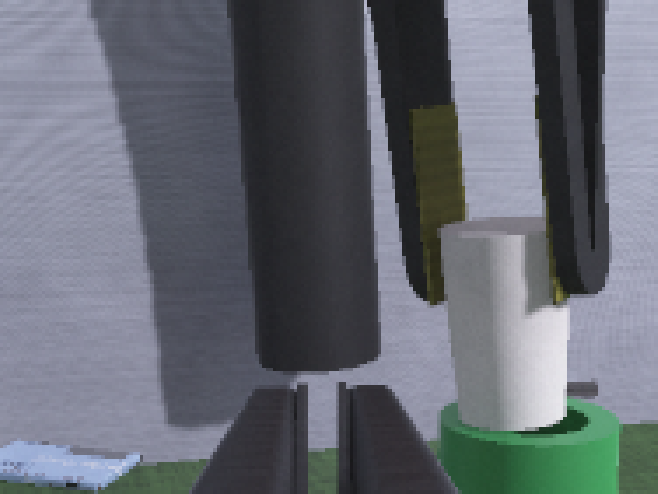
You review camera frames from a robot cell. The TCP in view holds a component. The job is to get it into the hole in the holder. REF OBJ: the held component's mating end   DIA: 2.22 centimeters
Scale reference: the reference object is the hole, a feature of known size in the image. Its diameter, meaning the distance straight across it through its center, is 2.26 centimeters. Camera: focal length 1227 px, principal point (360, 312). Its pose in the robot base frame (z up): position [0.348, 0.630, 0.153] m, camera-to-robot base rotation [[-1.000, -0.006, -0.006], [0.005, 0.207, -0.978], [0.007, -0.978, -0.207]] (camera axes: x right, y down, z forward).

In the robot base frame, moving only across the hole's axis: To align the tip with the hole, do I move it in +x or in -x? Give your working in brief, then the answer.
Move right ≈ 3.2 mm, along [-0.99, 0.14, 0.00]
Move away from the camera ≈ 1.5 mm, along [-0.14, -0.99, 0.00]
x: 3.2 × -0.99 + 1.5 × -0.14 = -3.4 mm
Final answer: -x
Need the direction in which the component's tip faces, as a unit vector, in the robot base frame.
[-0.08, 0.00, -1.00]
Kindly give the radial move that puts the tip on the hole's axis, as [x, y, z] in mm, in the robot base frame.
[-3.3, -1.0, 0.0]
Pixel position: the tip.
(512, 414)
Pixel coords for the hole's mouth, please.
(529, 417)
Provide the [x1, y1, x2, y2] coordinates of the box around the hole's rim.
[469, 401, 589, 435]
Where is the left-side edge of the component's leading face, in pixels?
(460, 416)
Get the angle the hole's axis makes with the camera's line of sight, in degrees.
73
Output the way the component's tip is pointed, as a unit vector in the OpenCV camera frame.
[0.07, 0.98, 0.21]
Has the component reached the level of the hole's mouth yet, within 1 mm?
yes
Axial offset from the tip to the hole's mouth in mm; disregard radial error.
0.9 mm
